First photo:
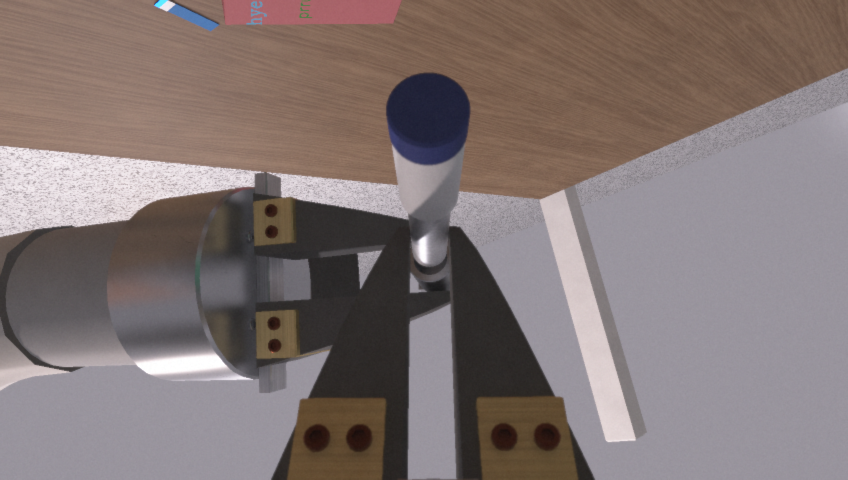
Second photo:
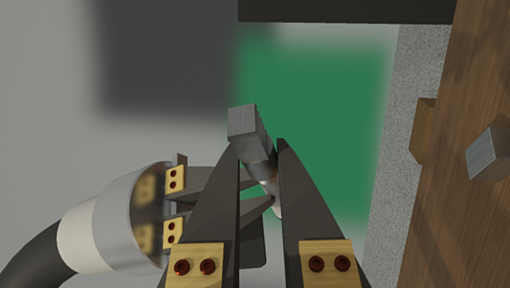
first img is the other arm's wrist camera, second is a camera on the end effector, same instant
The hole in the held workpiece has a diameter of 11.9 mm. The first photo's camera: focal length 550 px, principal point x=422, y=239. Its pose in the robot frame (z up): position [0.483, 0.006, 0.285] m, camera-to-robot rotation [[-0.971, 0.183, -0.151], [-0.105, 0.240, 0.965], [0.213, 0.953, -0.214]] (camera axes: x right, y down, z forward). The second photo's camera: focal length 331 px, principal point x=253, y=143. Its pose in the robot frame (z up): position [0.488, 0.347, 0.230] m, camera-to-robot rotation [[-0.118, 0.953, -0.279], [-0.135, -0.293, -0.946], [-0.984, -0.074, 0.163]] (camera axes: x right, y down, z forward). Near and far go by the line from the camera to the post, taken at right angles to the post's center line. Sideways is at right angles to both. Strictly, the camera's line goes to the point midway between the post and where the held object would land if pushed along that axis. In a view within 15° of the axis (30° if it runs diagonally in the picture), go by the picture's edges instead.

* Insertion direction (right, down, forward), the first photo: [-0.02, -0.28, -0.96]
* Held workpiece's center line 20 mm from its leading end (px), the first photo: x=439, y=274
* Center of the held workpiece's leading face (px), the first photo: x=430, y=258
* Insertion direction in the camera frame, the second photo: [0.19, 0.40, 0.90]

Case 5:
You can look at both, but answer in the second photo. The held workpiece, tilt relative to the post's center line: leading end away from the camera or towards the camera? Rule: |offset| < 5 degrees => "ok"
Towards
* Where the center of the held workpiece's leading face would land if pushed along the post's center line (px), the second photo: x=266, y=172

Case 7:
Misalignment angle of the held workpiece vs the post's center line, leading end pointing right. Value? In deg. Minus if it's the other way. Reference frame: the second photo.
+0.3
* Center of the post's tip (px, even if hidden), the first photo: x=429, y=251
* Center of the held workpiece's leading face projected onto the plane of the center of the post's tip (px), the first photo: x=430, y=251
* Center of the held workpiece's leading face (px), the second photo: x=263, y=166
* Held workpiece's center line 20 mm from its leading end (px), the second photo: x=252, y=144
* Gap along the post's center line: 9.9 mm

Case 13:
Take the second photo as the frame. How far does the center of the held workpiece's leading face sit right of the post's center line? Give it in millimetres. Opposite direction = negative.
+0.3
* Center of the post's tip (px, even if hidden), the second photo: x=266, y=173
